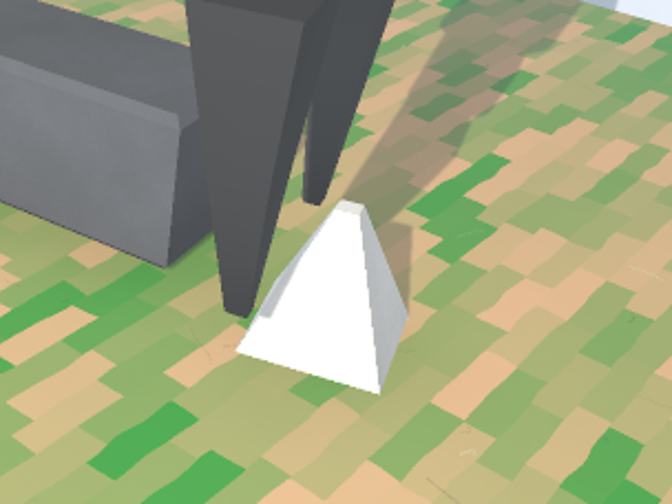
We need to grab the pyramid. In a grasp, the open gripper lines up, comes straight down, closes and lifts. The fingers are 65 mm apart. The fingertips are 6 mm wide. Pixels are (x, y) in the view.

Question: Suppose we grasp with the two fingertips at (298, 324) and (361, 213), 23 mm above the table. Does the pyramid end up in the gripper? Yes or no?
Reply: Yes
